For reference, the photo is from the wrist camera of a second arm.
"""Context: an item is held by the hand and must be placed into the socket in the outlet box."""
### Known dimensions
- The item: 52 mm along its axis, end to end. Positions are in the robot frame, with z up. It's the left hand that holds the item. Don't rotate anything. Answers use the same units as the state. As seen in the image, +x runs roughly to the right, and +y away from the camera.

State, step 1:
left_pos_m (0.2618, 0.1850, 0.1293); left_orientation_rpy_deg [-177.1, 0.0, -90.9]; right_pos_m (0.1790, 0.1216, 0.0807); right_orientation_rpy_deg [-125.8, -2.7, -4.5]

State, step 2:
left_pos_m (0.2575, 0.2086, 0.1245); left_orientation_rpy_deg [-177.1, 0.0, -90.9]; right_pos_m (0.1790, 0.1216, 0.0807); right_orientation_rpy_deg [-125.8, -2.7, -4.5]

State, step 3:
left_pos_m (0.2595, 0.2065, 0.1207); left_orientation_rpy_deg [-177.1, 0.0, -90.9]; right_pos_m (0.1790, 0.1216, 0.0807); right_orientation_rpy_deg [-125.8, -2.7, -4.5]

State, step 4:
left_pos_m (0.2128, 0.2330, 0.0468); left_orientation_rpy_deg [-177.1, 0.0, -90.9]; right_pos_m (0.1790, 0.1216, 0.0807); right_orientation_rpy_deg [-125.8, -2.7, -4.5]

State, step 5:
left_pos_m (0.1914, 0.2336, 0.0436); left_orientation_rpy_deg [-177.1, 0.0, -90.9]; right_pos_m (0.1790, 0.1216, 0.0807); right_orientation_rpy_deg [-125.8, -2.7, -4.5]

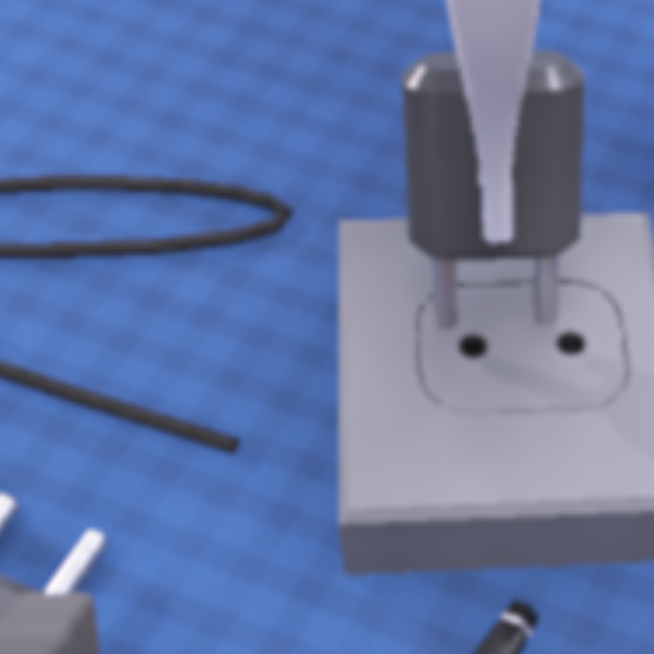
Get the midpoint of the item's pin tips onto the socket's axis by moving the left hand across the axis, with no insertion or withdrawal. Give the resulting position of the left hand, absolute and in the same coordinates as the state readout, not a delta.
(0.1966, 0.2324, 0.0436)

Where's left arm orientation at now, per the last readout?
[-177.1, 0.0, -90.9]
